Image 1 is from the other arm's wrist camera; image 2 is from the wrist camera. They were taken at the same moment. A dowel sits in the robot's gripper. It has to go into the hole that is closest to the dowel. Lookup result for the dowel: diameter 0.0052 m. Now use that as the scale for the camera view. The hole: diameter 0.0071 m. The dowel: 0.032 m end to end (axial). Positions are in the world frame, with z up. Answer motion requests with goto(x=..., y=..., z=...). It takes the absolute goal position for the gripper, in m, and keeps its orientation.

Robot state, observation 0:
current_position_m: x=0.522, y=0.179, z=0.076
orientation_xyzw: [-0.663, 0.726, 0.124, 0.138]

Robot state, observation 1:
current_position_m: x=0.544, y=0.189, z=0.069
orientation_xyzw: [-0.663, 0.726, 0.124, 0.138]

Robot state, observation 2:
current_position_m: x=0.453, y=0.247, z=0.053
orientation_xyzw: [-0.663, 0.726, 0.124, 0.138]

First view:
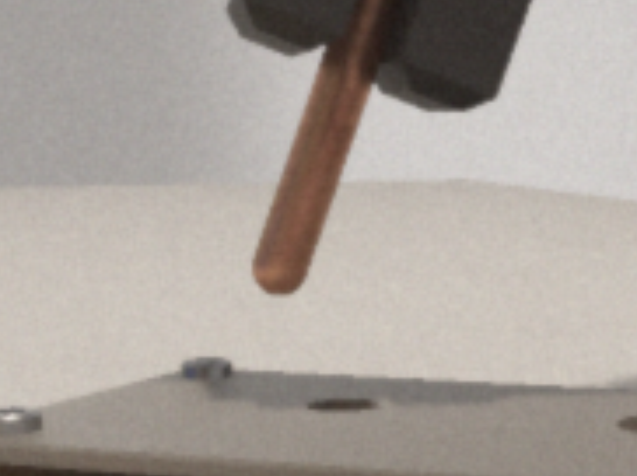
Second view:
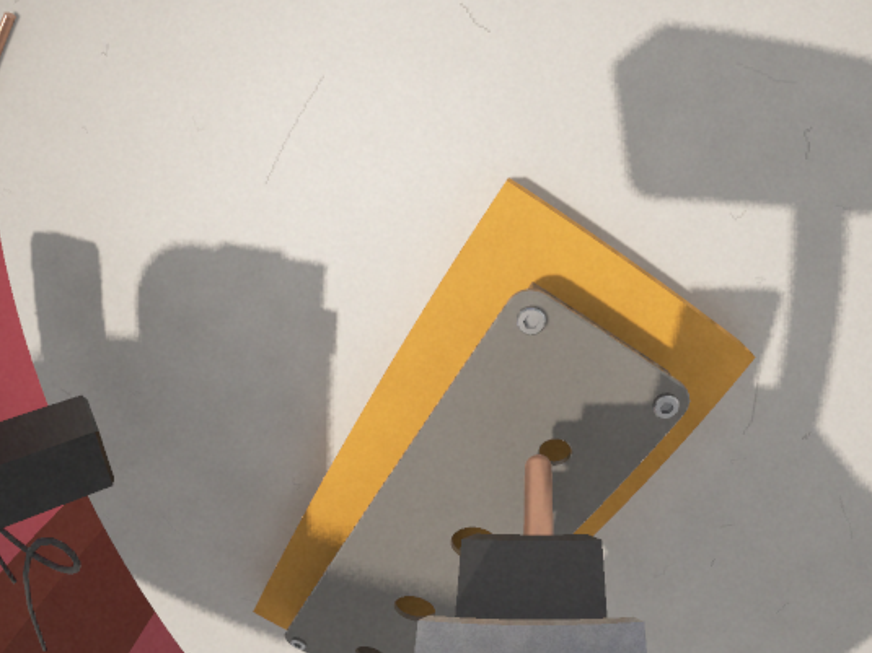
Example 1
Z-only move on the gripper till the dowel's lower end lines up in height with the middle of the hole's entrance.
goto(x=0.453, y=0.247, z=0.042)

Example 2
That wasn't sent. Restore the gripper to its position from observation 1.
goto(x=0.544, y=0.189, z=0.069)

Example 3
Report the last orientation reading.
[-0.663, 0.726, 0.124, 0.138]

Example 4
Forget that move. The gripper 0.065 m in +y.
goto(x=0.453, y=0.312, z=0.053)
